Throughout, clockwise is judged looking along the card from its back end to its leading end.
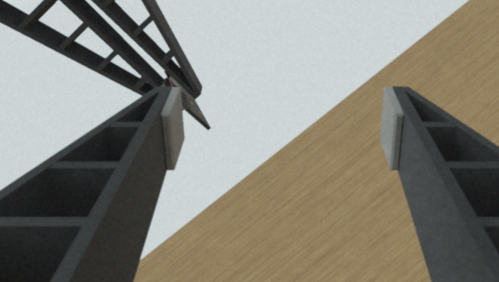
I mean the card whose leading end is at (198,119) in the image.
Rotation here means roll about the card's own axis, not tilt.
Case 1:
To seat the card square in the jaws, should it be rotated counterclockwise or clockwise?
clockwise
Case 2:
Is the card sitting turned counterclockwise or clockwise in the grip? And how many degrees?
8° counterclockwise
